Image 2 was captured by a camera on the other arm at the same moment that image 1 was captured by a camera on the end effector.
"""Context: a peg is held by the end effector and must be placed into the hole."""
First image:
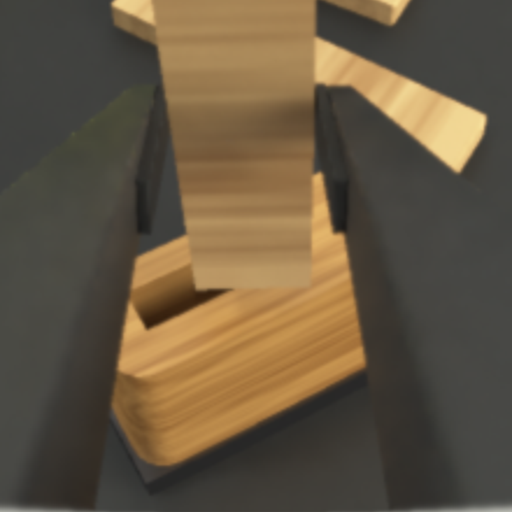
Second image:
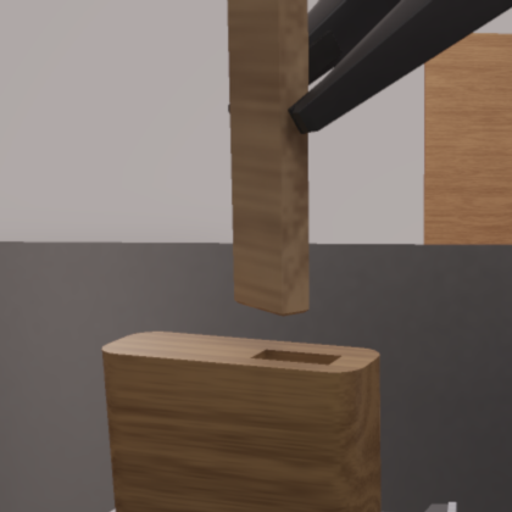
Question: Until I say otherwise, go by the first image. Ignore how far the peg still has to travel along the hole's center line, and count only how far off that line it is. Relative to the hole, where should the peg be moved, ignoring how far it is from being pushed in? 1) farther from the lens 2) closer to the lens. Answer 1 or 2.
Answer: 1

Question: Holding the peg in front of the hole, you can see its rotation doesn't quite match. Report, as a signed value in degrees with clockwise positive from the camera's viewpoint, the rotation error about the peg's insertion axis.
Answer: +29 degrees

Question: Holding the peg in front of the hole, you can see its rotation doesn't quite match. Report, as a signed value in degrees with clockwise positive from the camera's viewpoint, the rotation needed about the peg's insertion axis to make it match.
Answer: -29 degrees

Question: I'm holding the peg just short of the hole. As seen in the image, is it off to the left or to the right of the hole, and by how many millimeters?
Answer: To the right, 11.5 mm
